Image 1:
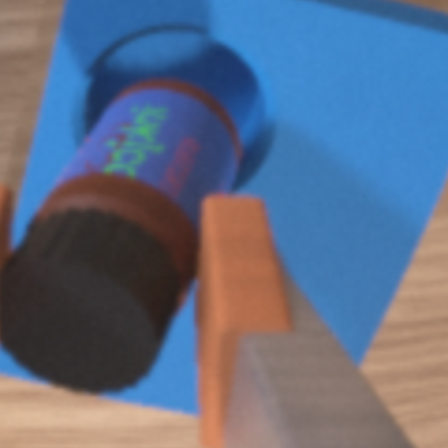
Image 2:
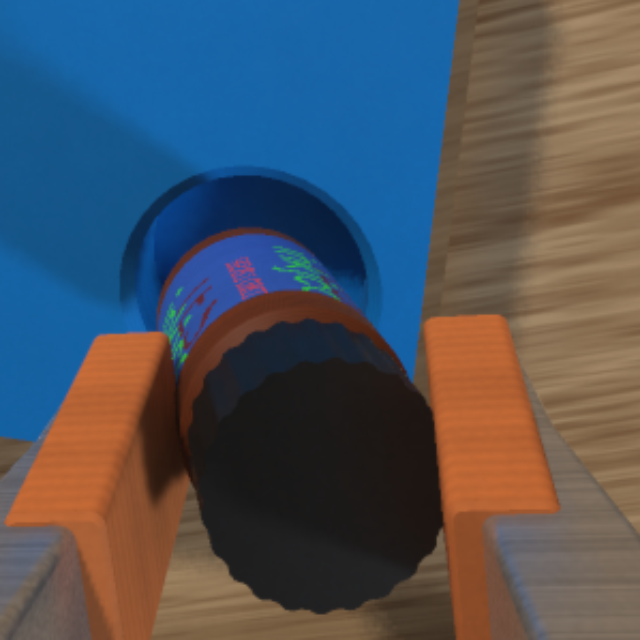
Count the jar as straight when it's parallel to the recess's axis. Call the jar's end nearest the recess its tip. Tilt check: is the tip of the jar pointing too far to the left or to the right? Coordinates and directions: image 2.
left
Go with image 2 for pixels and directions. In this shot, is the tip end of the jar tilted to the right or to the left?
It's tilted to the left.
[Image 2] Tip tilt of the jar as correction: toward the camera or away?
As correction, the tip should be tilted 10° toward the camera.
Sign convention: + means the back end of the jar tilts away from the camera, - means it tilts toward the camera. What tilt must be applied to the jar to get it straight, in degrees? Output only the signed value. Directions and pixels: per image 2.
+10
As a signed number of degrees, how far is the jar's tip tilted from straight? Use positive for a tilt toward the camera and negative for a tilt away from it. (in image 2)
-10°
